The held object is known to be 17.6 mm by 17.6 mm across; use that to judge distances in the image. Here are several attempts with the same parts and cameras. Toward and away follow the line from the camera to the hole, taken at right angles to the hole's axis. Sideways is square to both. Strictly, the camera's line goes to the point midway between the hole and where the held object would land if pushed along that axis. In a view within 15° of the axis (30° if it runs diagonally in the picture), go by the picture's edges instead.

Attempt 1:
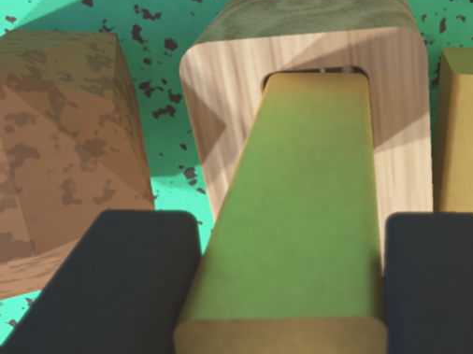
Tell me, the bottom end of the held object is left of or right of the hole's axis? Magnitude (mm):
0.0 mm
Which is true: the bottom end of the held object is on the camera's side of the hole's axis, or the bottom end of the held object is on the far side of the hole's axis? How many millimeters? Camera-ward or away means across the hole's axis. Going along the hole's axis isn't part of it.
far side, 0.1 mm
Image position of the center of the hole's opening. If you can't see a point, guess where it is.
(319, 117)

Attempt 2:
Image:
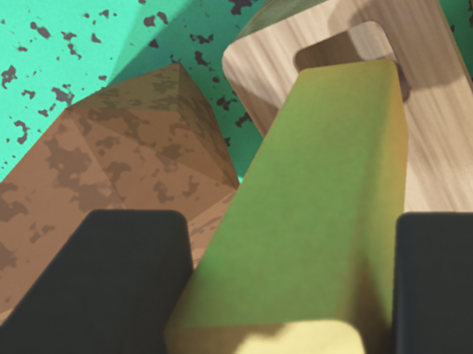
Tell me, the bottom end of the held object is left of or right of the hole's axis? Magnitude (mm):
right, 1.0 mm
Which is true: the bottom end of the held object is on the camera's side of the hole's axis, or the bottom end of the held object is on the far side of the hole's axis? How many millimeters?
far side, 1.5 mm
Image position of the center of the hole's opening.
(353, 77)

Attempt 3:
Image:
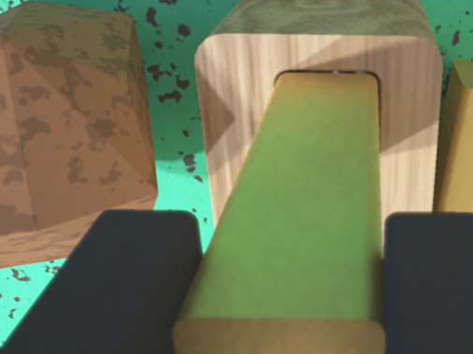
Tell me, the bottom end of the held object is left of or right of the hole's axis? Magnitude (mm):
left, 0.1 mm
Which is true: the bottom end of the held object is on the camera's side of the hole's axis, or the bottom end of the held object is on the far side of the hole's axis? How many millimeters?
camera's side, 0.1 mm
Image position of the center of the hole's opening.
(328, 118)

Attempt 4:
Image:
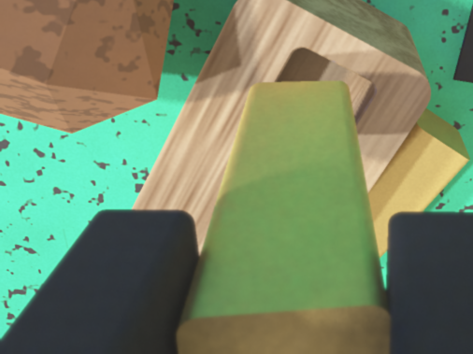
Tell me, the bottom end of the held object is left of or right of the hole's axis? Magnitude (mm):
left, 2.3 mm
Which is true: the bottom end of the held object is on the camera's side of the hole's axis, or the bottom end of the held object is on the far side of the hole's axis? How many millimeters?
camera's side, 0.3 mm
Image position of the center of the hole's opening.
(317, 102)

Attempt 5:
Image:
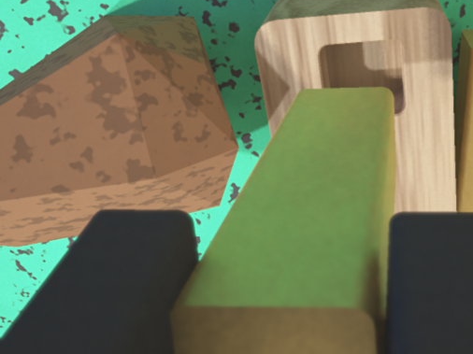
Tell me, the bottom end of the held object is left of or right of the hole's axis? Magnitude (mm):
left, 2.9 mm
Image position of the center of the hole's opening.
(363, 80)

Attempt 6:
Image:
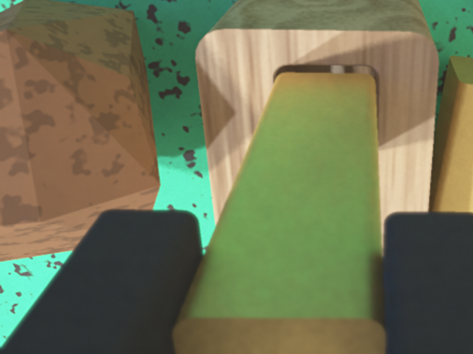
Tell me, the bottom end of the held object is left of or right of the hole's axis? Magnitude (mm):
0.0 mm
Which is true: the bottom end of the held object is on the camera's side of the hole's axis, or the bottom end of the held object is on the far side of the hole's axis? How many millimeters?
0.0 mm
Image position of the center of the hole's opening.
(326, 112)

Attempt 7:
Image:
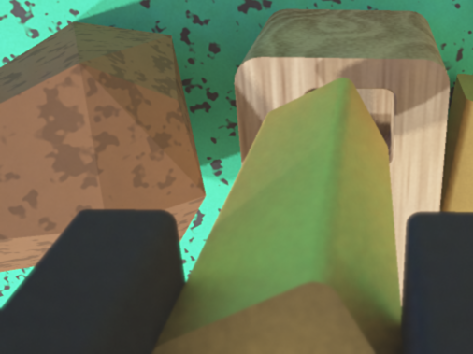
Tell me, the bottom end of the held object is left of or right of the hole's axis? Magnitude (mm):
left, 4.2 mm
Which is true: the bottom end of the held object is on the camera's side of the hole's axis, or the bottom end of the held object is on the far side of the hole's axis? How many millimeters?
camera's side, 4.8 mm
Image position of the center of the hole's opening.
(349, 129)

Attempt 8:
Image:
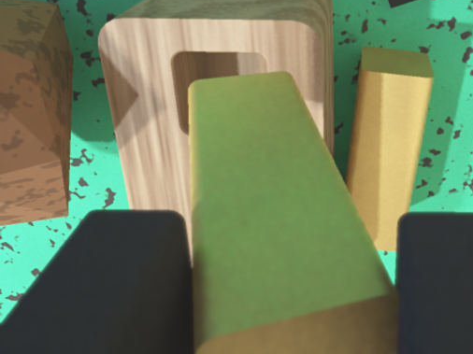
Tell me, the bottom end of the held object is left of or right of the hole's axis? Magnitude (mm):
right, 5.9 mm
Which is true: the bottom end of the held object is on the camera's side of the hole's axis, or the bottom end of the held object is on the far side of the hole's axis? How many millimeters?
camera's side, 4.9 mm
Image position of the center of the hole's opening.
(222, 95)
